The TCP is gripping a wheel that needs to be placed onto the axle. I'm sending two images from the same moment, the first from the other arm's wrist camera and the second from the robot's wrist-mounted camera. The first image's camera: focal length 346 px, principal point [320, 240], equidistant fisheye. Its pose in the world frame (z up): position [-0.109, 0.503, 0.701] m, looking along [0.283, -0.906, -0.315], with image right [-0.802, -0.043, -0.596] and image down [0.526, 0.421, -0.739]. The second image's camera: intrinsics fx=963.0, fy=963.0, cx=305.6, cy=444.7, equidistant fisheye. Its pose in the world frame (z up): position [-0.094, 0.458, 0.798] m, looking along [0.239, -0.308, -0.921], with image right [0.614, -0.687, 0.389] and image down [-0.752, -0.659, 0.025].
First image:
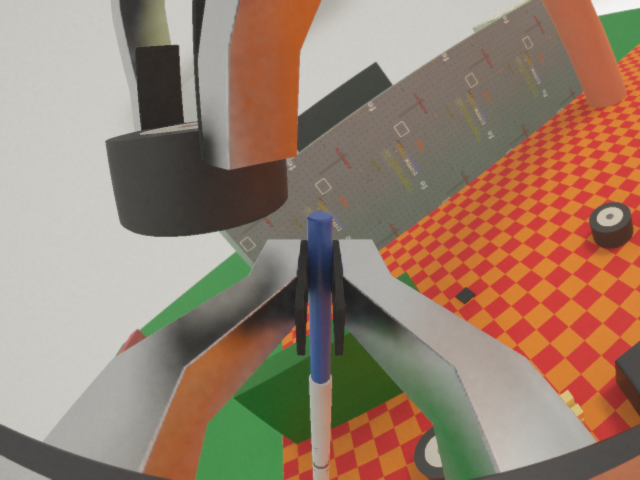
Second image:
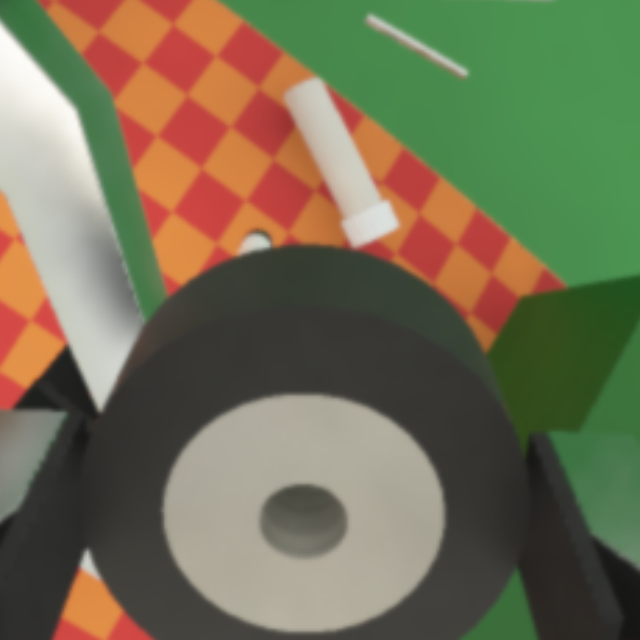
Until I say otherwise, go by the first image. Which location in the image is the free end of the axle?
[319, 215]

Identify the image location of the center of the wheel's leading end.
[203, 204]

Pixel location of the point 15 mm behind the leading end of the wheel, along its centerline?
[196, 145]

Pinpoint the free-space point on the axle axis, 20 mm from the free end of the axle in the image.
[319, 132]

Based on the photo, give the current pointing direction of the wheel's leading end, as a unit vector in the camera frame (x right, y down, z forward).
[0.03, 0.92, 0.40]

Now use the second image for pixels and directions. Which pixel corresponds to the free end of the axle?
[149, 557]

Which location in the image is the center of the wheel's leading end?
[307, 427]

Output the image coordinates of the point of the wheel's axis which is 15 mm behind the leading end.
[304, 496]

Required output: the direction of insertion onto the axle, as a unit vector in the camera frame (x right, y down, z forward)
[0.05, -0.47, 0.88]

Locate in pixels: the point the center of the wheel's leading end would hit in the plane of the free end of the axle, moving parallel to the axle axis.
[308, 414]

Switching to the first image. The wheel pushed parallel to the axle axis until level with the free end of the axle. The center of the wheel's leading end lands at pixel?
[204, 216]

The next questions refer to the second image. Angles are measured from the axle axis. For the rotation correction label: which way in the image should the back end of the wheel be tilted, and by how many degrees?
Left, 2°

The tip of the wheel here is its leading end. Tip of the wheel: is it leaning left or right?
Left.

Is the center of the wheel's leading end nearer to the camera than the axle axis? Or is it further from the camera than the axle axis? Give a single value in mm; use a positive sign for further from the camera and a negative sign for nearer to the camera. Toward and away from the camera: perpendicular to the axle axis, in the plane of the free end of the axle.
-25.0

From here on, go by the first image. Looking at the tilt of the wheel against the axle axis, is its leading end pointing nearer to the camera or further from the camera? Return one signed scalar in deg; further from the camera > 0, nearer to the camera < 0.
-2

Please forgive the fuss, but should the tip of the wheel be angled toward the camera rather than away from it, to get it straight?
No

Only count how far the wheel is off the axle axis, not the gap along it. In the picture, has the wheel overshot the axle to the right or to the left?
It has overshot to the left.

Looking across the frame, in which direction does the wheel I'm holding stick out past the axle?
To the left.
